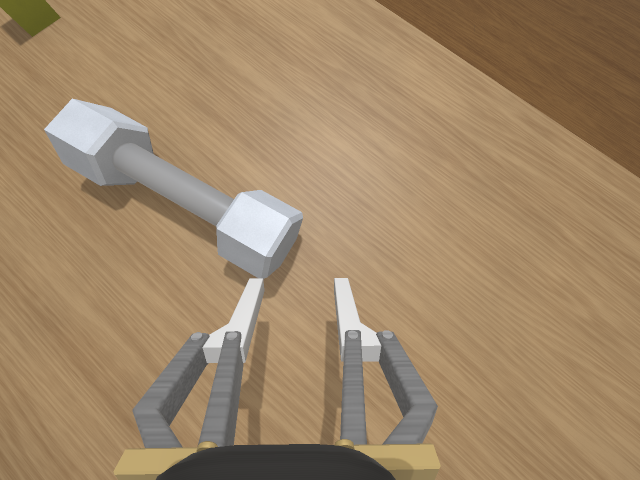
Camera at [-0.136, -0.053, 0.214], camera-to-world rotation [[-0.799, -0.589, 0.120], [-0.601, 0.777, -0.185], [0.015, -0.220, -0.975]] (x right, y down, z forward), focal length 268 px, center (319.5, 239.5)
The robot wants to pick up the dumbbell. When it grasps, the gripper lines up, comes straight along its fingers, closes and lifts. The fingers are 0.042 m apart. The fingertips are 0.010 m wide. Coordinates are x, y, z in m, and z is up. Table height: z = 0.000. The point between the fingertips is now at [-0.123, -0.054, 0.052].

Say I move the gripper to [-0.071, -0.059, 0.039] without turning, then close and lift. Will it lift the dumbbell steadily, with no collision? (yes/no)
no
